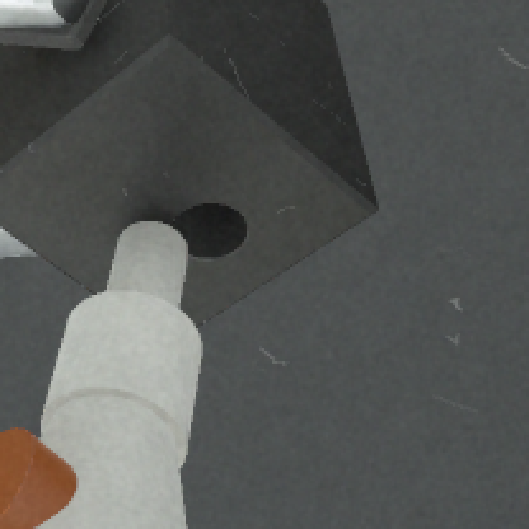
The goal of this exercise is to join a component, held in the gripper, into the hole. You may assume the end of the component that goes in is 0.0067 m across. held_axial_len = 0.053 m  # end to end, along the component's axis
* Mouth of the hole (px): [209, 232]
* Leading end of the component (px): [153, 246]
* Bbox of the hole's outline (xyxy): [172, 205, 247, 259]
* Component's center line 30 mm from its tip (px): [98, 508]
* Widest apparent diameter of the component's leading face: 72 px
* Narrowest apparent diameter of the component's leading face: 52 px
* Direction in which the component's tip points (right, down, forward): [0.23, -0.57, 0.79]
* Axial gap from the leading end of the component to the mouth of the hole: 1 mm
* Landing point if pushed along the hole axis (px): [153, 240]
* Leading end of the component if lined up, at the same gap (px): [210, 239]
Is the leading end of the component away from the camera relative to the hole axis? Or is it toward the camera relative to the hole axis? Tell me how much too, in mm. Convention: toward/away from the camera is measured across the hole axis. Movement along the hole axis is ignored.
0 mm
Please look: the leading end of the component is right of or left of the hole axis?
Left
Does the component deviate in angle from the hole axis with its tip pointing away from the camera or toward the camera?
Away
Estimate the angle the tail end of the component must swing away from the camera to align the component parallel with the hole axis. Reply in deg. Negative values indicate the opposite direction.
2.1
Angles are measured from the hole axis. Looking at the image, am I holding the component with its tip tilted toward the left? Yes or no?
No
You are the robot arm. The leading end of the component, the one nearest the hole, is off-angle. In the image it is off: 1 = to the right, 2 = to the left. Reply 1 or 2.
1
